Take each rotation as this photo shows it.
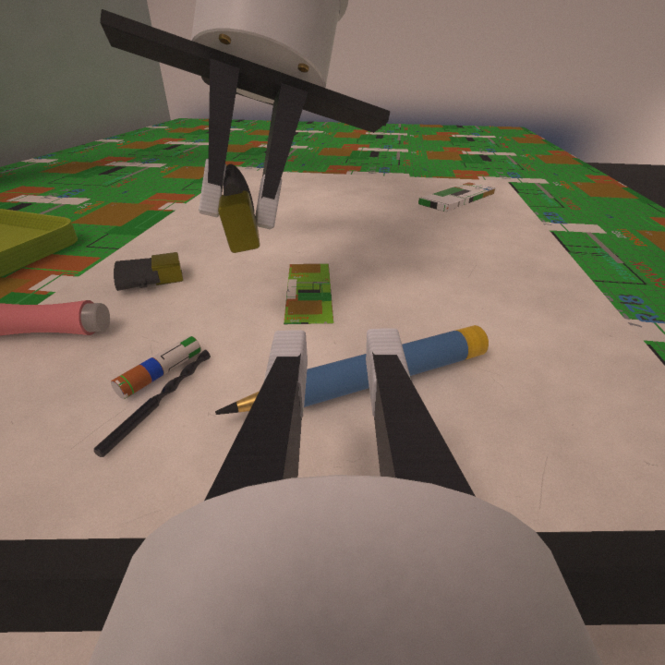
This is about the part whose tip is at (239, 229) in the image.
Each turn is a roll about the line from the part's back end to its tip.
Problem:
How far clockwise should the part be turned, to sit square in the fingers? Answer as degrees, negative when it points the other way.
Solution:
25

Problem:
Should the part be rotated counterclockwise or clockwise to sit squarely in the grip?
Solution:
clockwise
